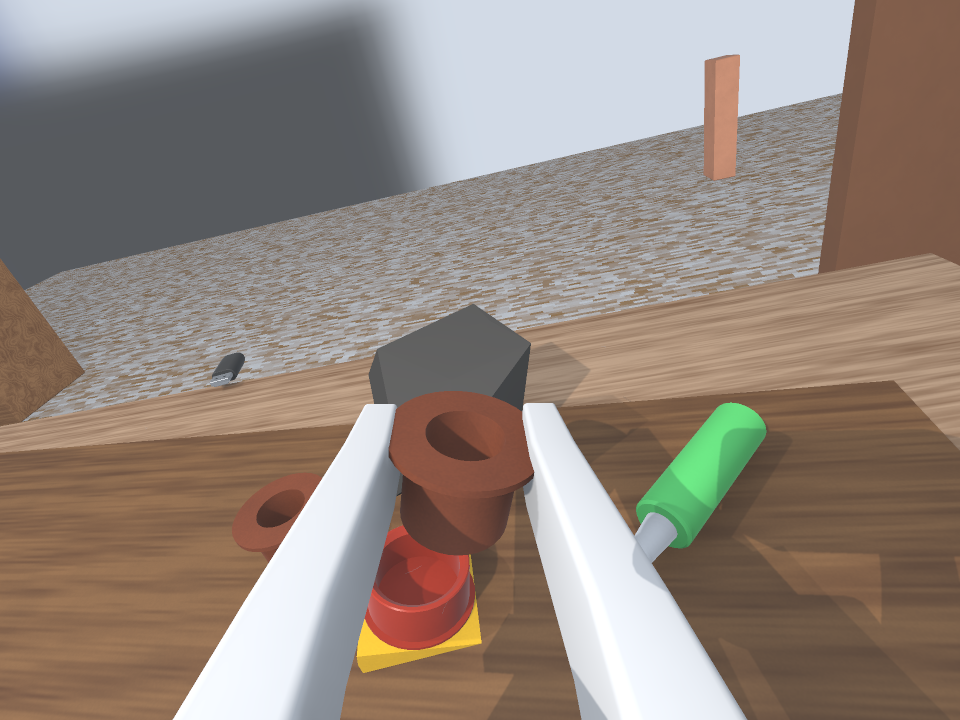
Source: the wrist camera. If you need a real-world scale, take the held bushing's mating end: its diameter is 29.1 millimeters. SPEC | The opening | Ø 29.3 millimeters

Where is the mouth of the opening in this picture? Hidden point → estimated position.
(417, 562)
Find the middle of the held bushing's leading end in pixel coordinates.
(454, 511)
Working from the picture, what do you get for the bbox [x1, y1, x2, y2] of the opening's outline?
[373, 528, 459, 601]
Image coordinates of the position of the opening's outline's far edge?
(416, 529)
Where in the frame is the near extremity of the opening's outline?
(417, 601)
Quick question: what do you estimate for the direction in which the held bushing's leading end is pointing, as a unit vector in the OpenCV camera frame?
[-0.13, 0.87, 0.47]
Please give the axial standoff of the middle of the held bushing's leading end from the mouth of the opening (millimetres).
42.8 mm
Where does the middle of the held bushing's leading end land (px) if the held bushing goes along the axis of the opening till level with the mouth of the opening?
(455, 609)
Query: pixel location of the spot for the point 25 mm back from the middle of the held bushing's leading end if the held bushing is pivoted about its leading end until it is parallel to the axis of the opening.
(453, 437)
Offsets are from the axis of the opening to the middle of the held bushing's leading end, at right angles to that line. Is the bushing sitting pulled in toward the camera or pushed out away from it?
Pulled in toward the camera, 18.8 mm.
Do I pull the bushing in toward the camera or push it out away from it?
Push it out away from the camera, 18.8 mm.
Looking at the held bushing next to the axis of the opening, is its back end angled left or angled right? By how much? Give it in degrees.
Right, 7 deg
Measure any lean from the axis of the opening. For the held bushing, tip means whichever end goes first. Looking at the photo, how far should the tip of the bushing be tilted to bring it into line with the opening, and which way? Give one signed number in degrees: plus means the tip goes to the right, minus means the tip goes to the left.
7°
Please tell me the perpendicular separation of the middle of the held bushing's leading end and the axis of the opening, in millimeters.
22.2 mm
